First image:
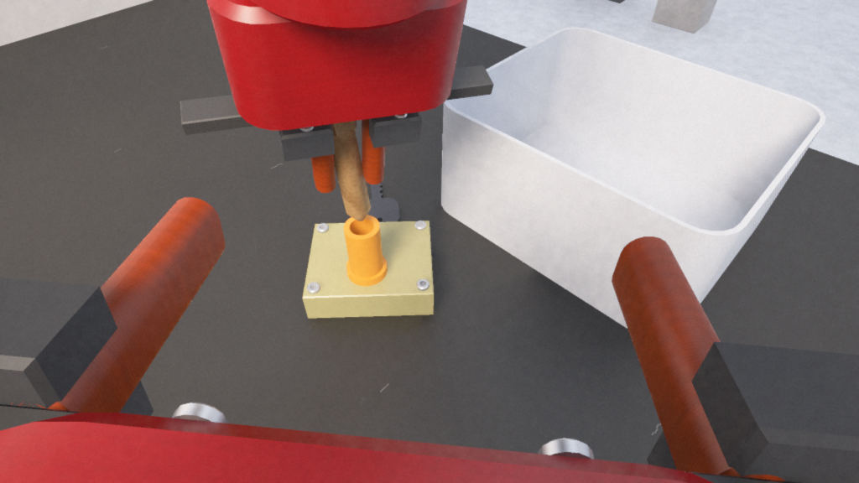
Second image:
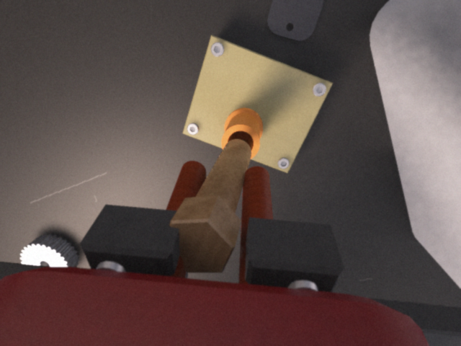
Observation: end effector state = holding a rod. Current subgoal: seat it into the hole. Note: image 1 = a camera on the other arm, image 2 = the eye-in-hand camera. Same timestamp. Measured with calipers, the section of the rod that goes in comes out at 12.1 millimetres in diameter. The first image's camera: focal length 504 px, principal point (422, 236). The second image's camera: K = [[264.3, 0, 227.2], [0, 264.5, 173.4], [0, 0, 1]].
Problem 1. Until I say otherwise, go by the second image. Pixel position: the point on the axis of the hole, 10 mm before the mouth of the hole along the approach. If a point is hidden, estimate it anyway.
(239, 150)
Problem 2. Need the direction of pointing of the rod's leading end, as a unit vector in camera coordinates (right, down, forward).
[0.18, -0.43, 0.89]
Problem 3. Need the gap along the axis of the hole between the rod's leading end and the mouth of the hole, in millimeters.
5.5
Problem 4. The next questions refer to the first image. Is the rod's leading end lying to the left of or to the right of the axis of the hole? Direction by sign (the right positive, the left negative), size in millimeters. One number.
0.0
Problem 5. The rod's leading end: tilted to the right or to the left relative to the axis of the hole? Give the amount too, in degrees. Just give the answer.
4 degrees right
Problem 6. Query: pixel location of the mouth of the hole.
(361, 226)
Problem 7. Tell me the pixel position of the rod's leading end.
(360, 218)
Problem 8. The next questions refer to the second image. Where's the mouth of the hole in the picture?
(240, 143)
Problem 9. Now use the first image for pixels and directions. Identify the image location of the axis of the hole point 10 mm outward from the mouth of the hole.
(359, 212)
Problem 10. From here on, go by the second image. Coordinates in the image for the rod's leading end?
(239, 147)
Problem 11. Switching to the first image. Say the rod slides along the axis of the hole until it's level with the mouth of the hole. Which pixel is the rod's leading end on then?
(361, 226)
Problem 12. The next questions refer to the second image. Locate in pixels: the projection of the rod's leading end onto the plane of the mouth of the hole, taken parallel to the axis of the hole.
(240, 143)
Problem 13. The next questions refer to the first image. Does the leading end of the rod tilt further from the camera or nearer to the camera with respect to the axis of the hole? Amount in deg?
3 degrees further
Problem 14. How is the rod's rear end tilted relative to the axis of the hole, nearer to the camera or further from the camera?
nearer
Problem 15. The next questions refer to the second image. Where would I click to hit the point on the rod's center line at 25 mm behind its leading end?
(230, 170)
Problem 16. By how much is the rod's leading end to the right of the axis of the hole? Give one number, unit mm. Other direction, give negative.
0.0
